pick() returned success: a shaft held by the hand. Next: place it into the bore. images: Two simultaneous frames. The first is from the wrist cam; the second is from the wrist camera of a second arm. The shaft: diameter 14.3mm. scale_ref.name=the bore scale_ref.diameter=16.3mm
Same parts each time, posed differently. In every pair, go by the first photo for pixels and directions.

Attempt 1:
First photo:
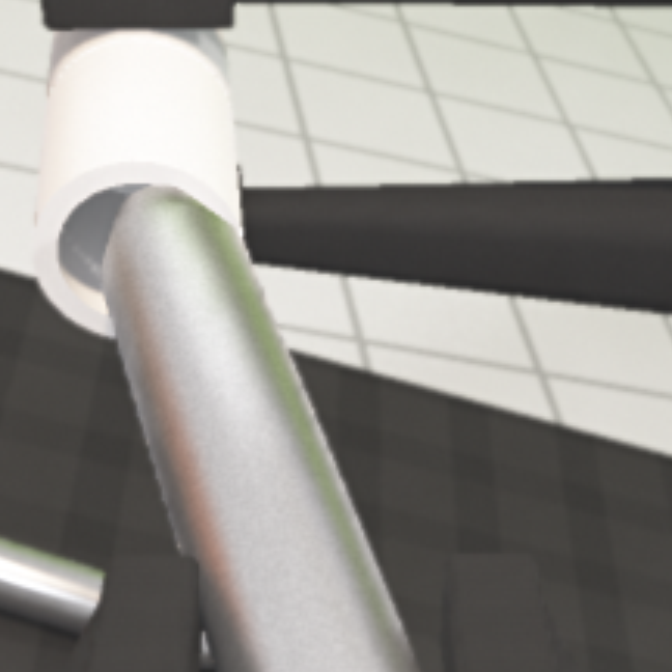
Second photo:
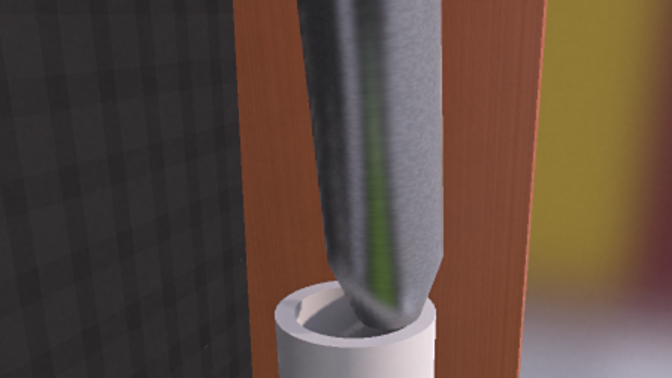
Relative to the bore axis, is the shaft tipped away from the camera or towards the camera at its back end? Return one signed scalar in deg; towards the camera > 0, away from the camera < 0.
-3
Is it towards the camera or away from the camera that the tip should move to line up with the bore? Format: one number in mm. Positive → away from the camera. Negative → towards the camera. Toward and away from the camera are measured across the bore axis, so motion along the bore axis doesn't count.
4.4
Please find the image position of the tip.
(157, 221)
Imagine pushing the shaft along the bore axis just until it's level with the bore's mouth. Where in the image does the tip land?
(157, 216)

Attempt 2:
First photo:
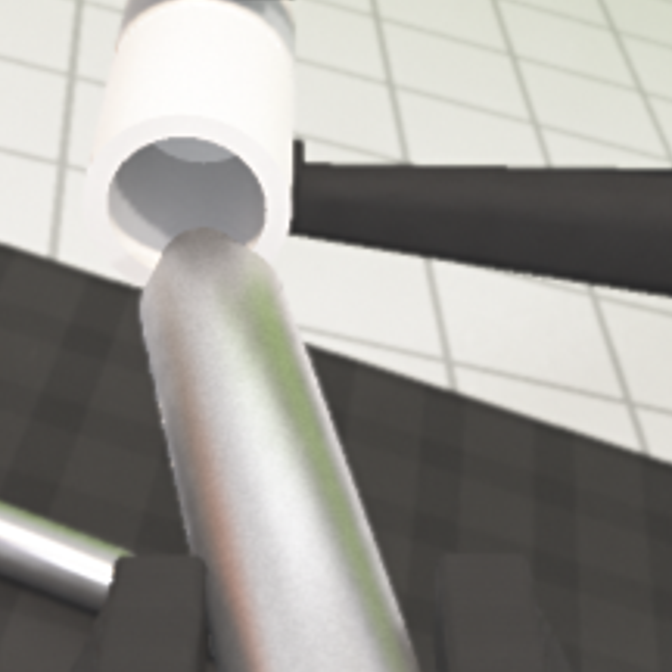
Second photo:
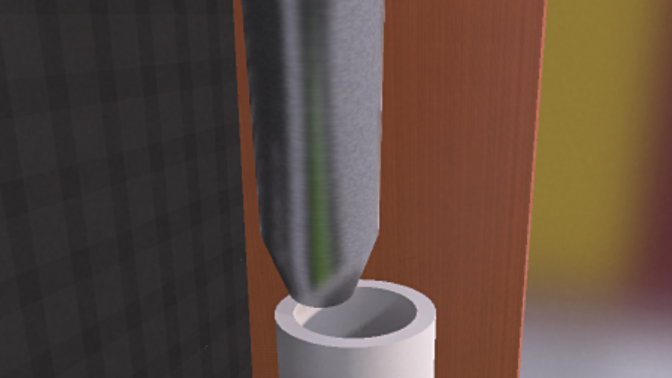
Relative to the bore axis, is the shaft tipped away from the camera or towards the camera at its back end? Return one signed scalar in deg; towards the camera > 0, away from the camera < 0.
3
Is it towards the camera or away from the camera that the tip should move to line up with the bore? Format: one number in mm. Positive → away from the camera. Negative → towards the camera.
-4.0
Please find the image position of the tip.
(200, 264)
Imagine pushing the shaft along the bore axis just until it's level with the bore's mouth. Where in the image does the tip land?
(202, 245)

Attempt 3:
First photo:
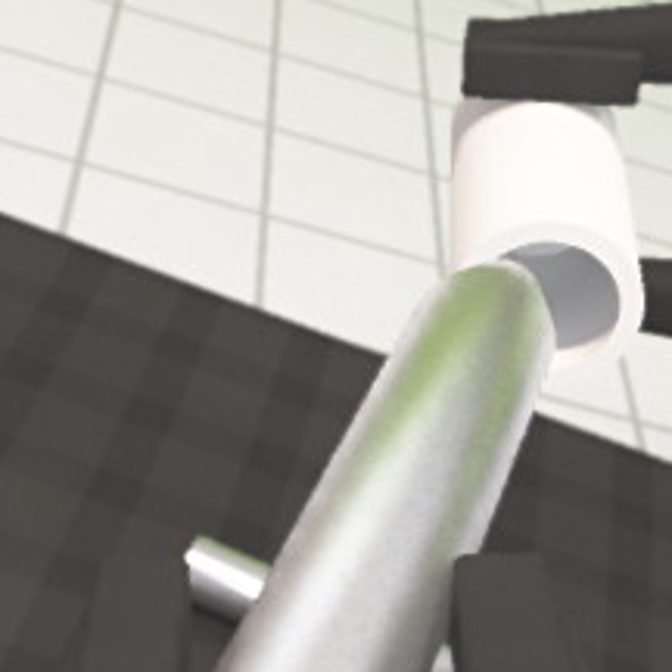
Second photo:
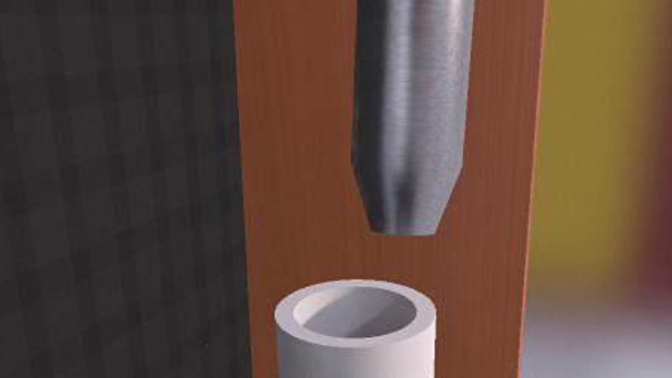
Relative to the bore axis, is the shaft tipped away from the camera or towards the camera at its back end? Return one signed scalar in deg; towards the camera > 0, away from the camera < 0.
5
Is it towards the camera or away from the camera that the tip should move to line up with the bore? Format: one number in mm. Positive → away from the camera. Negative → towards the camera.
6.9
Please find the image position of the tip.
(501, 296)
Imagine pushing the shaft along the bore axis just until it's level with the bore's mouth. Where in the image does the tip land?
(500, 254)

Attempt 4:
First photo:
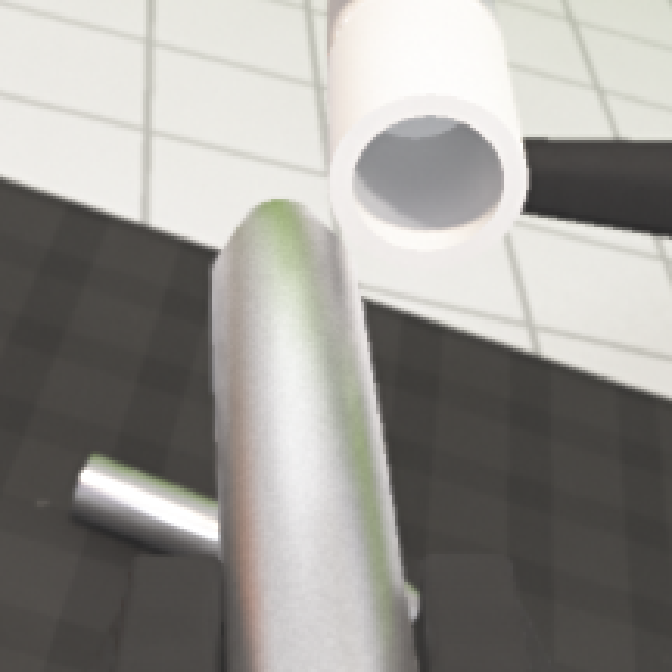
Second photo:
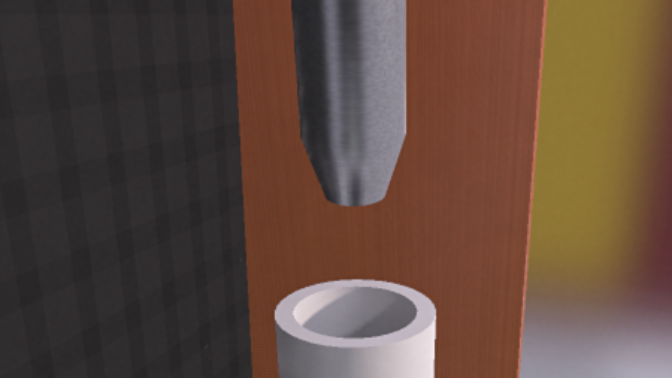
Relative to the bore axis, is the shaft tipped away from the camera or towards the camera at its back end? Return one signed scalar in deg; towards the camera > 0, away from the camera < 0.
-1
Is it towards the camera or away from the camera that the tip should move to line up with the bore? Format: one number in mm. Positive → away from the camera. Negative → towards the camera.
0.9
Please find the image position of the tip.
(279, 235)
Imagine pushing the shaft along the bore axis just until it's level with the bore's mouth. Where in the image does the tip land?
(281, 182)

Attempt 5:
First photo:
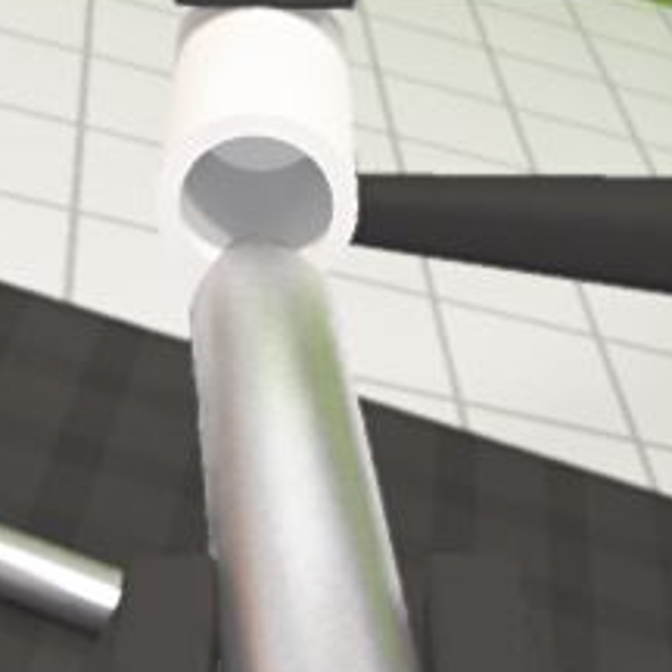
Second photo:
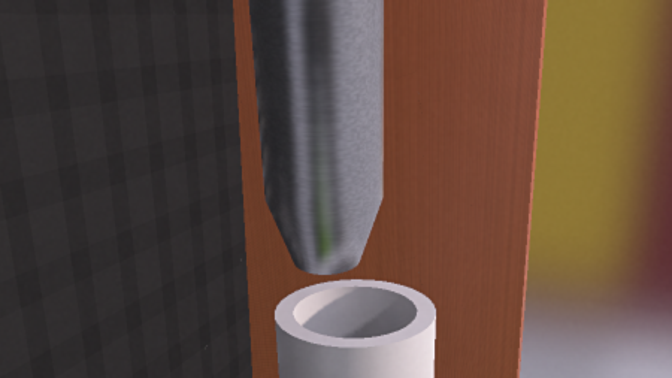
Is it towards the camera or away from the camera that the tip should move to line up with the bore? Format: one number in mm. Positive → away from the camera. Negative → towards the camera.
-3.5
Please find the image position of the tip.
(256, 270)
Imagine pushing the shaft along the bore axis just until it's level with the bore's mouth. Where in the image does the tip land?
(257, 237)

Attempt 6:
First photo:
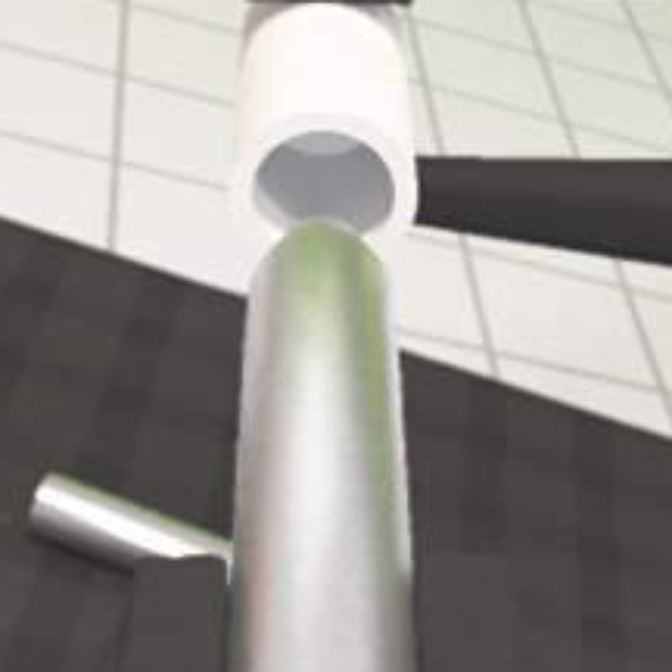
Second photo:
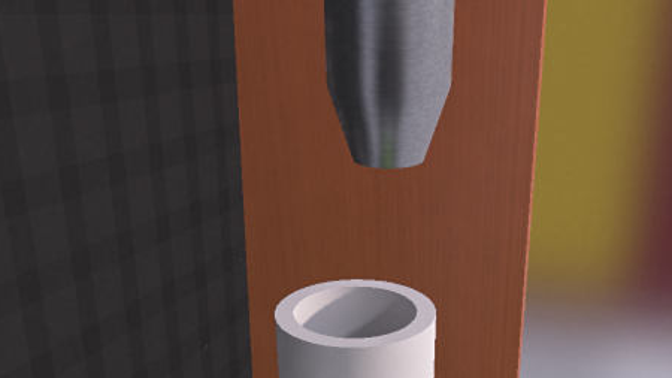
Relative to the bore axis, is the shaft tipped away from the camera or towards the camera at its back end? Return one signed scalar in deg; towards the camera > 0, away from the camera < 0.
0
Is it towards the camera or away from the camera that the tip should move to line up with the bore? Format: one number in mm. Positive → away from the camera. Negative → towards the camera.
4.3
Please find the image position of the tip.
(320, 252)
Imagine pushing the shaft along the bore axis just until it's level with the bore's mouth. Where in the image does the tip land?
(320, 162)
